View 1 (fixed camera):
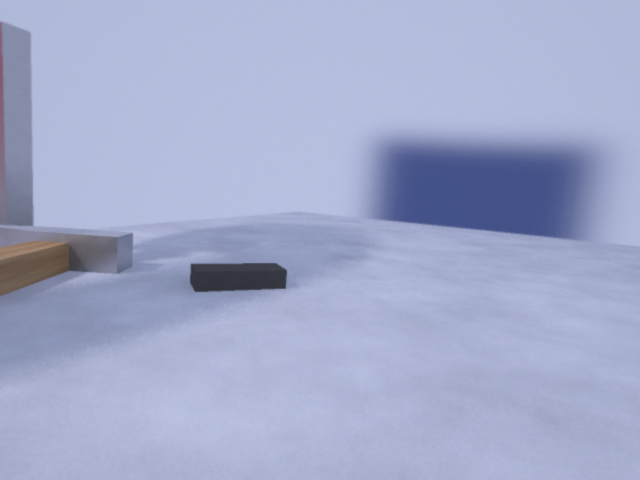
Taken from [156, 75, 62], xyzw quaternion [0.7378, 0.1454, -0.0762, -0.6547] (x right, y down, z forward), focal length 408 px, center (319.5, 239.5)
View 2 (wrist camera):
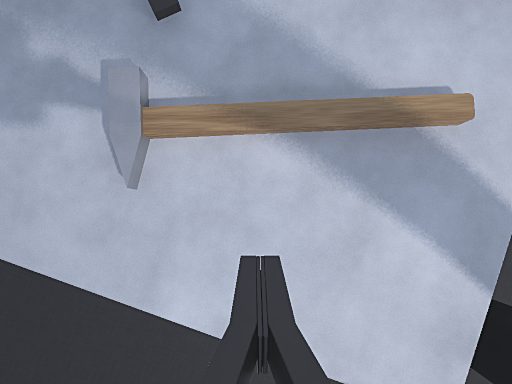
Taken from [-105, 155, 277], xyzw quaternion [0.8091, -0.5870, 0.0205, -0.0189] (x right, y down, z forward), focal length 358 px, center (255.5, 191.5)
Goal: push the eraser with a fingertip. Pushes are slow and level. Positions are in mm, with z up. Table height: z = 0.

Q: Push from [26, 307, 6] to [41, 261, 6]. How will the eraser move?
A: It slides, and turns counterclockwise by about 40° (seen from above).
